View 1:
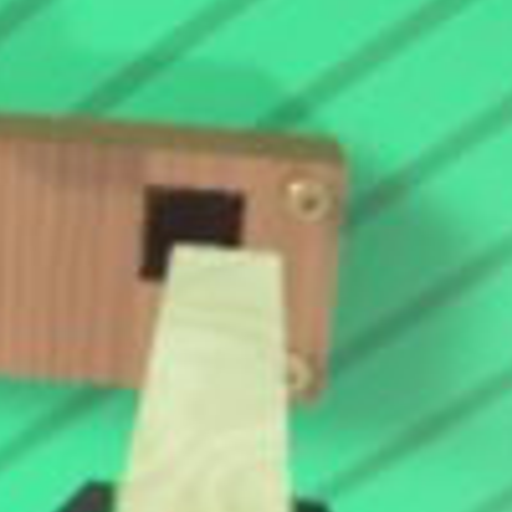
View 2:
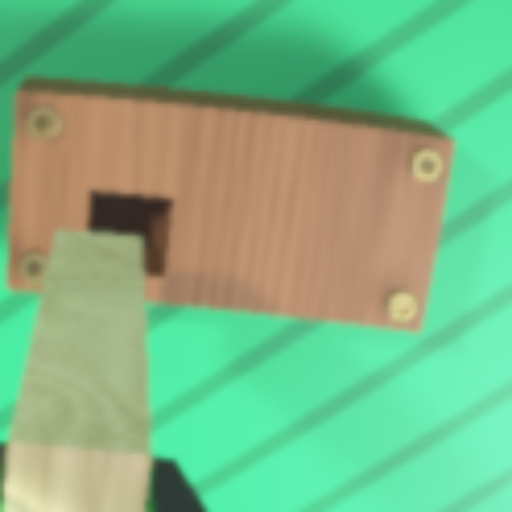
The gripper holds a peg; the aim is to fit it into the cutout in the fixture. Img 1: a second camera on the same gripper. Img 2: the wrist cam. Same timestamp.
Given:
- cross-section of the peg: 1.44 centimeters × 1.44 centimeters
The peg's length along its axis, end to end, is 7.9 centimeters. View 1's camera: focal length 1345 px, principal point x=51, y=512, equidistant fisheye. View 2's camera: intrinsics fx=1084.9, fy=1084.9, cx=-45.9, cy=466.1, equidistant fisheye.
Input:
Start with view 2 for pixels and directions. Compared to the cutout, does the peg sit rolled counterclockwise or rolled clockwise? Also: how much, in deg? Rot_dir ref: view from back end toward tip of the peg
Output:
Clockwise, 0.1°
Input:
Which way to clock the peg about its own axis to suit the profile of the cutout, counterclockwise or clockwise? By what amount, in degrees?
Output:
Counterclockwise, 0.1°
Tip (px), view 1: x=223, y=300
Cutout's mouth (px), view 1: x=192, y=237
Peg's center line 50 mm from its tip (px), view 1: x=209, y=456
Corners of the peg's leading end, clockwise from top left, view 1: x=174, y=245, x=280, y=255, x=270, y=353, x=167, y=344
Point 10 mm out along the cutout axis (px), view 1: x=189, y=255
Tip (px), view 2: x=95, y=273
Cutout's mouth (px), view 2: x=128, y=234
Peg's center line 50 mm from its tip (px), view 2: x=84, y=394
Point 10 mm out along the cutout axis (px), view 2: x=128, y=248
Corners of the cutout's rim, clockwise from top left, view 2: x=89, y=190, x=173, y=198, x=165, y=277, x=83, y=269
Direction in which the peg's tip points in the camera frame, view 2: [0.15, -0.47, 0.87]
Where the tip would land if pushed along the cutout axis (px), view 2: x=98, y=229
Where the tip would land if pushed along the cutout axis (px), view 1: x=228, y=242
